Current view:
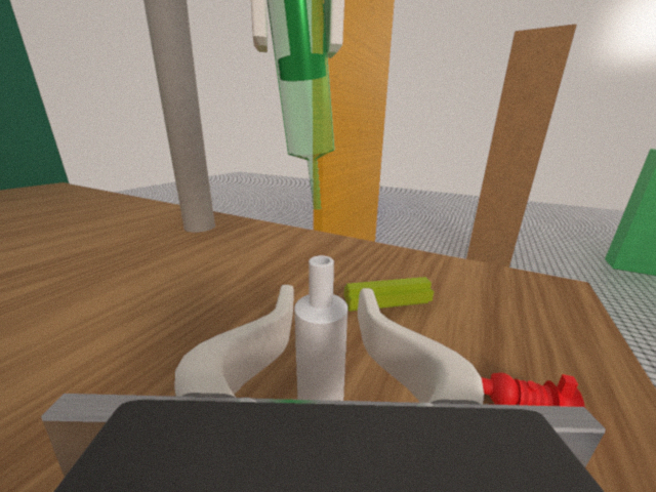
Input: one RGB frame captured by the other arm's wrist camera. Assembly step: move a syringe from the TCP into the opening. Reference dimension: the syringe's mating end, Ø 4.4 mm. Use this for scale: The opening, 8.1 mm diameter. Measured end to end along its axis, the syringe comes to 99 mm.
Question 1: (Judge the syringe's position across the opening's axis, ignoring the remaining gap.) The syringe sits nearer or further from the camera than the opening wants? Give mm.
Further, 6 mm.
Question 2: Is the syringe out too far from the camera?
Yes
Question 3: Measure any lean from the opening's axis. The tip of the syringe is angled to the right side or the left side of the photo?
It is angled to the right side.
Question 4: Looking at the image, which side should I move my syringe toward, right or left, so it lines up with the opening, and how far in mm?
Right, 2 mm
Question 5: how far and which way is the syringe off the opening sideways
2 mm left
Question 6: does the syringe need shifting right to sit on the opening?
yes
